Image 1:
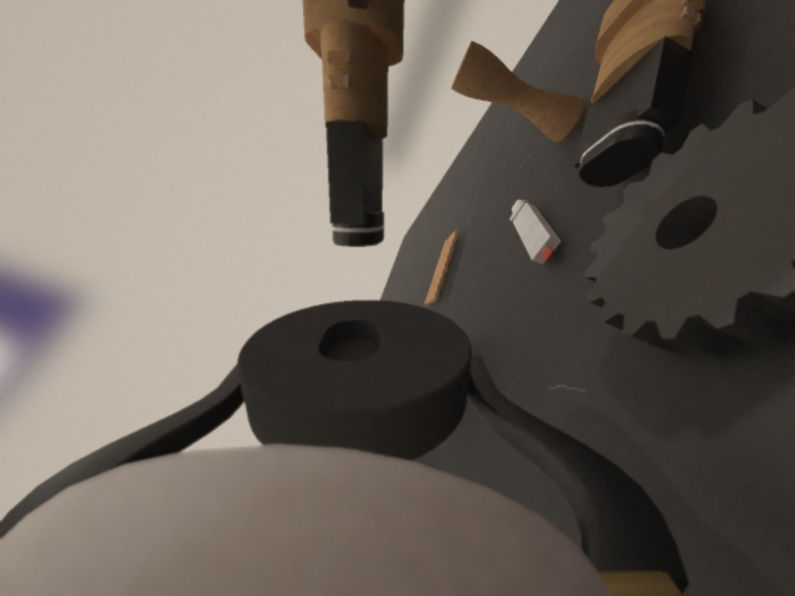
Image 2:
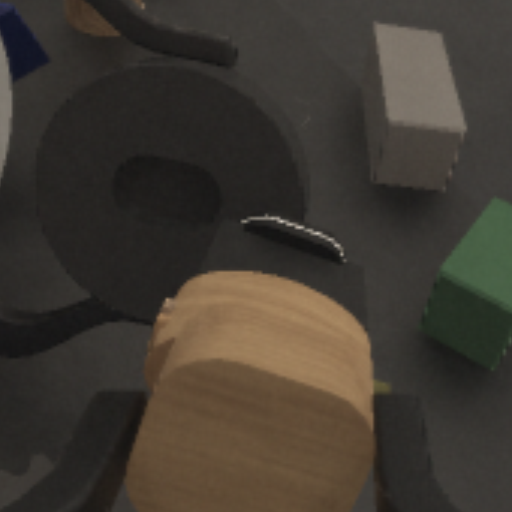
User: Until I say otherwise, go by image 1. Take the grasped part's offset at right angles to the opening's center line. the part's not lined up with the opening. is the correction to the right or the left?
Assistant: to the left
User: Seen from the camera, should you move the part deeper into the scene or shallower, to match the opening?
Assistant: Shallower
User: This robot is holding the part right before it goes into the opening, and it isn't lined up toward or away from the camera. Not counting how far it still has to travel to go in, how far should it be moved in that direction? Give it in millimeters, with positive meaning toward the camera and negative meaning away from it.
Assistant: +30.3 mm
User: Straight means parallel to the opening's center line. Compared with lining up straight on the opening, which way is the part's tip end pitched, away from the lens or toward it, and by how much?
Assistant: Toward the lens, 2°
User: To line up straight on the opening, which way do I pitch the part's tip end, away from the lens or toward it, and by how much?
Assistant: Away from the lens, 2°
